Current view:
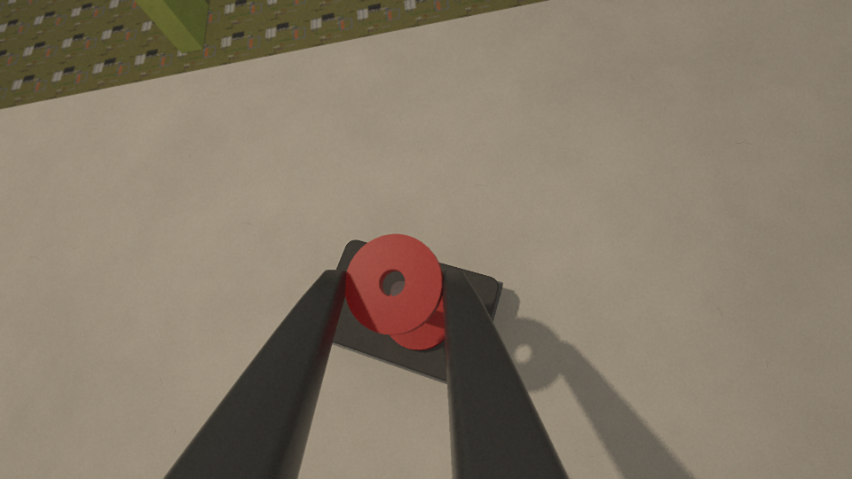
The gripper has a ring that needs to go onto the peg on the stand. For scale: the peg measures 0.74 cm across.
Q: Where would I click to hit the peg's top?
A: (399,290)

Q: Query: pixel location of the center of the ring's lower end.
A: (395,284)

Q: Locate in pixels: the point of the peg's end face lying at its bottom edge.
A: (399,299)

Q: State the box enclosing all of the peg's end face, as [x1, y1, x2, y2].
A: [390, 281, 409, 299]

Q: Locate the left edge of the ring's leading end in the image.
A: (349,286)

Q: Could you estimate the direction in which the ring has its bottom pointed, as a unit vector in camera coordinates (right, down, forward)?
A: [0.22, 0.24, 0.95]

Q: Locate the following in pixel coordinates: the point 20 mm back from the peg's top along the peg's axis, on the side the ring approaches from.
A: (388,276)

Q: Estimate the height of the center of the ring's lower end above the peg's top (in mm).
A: 11.9

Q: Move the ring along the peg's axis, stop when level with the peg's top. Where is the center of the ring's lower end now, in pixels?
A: (401,292)

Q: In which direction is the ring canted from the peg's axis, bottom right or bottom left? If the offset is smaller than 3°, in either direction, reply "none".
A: Right

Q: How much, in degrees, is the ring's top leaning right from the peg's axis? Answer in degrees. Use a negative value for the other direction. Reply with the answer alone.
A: -5

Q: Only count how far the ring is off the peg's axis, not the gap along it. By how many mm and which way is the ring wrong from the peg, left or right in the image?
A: 0.8 mm right

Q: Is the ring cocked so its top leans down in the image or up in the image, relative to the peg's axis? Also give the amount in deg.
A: 6° down

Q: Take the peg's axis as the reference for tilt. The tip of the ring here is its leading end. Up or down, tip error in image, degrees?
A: Up 6°

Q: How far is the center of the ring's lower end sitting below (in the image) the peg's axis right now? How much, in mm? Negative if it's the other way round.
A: 0.8

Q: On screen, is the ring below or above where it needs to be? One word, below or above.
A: below
